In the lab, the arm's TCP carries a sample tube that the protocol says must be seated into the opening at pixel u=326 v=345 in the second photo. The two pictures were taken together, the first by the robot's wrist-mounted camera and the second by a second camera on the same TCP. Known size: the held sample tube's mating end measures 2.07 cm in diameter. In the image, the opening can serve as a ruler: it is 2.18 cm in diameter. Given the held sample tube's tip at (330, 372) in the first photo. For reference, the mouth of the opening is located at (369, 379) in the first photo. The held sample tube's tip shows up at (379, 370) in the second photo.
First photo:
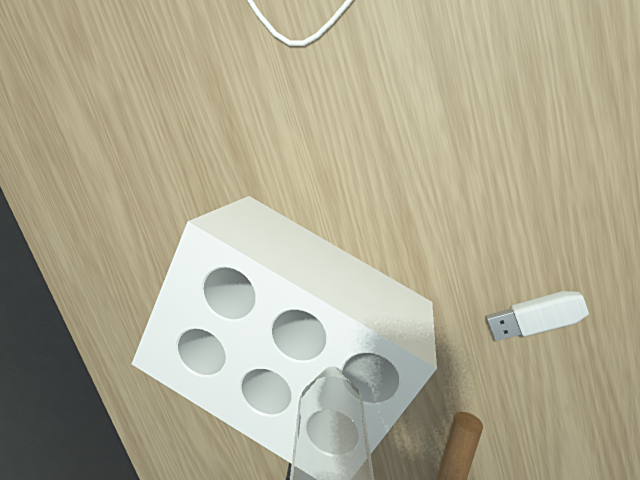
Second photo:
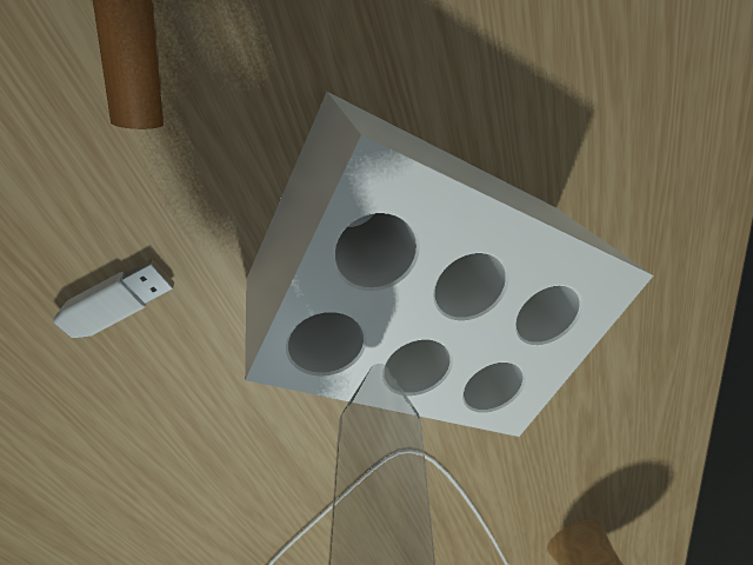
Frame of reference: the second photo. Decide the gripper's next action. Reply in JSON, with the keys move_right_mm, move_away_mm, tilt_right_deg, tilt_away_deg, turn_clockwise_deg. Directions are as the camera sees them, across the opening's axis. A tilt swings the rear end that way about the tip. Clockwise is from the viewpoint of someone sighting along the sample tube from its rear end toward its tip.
{"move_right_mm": -12.4, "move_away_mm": -8.1, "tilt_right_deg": 13, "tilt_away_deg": -1, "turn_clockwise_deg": 0}
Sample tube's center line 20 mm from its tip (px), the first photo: (331, 408)
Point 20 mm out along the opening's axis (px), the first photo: (362, 416)
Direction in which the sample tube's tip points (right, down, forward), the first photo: [0.00, -0.22, 0.97]
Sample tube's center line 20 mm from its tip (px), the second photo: (380, 428)
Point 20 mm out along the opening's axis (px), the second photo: (337, 395)
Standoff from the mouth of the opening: 7.3 mm
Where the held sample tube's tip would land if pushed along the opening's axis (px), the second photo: (373, 353)
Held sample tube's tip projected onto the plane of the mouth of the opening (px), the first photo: (334, 361)
